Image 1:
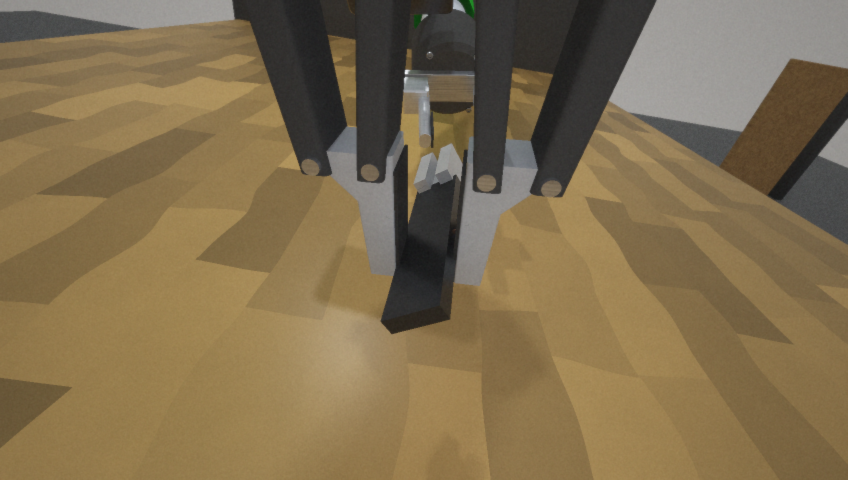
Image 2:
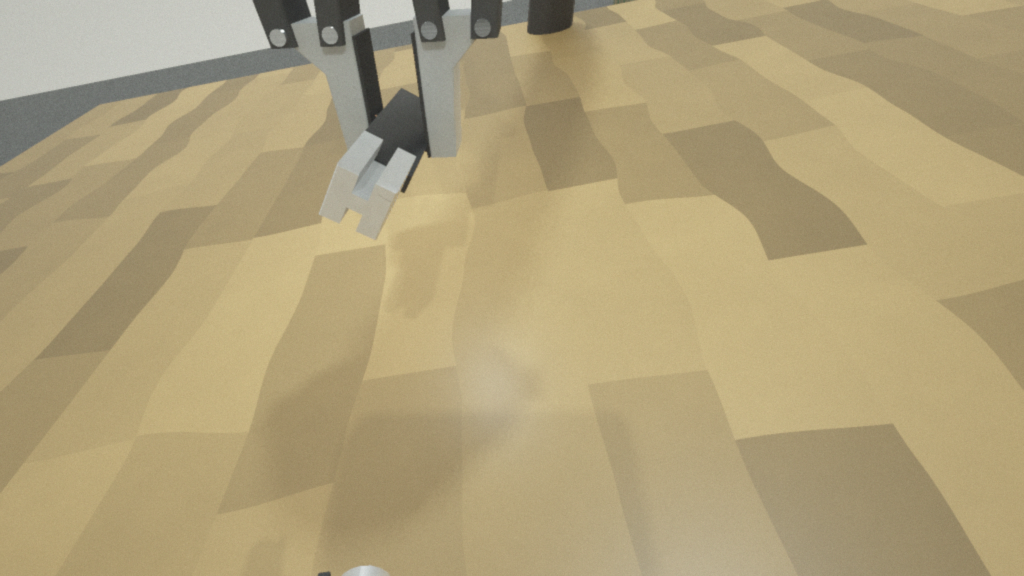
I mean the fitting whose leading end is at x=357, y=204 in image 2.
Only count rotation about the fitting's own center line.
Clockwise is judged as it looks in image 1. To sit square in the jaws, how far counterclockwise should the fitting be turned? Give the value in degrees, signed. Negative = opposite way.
-31.0
